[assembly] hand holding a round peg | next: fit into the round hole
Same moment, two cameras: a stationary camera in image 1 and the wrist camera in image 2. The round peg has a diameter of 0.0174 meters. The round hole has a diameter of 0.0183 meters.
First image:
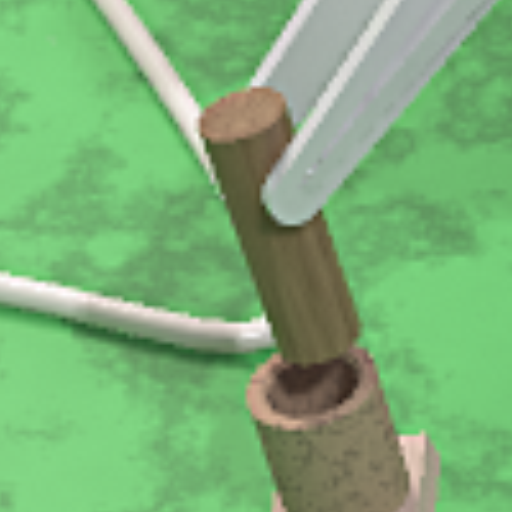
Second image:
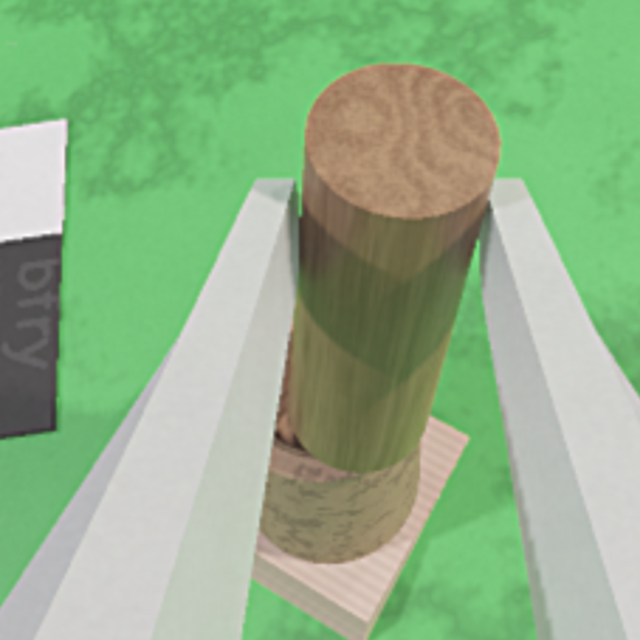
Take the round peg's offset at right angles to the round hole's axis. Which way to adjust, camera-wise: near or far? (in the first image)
Near.

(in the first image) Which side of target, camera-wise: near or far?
Far.

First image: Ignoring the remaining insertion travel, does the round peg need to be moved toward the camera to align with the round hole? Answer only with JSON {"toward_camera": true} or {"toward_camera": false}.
{"toward_camera": true}

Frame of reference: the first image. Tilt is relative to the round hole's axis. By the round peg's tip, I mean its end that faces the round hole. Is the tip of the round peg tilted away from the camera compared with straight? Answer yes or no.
no

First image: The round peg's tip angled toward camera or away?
toward

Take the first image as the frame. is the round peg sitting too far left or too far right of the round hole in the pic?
too far right

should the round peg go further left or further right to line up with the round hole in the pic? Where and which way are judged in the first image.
further left
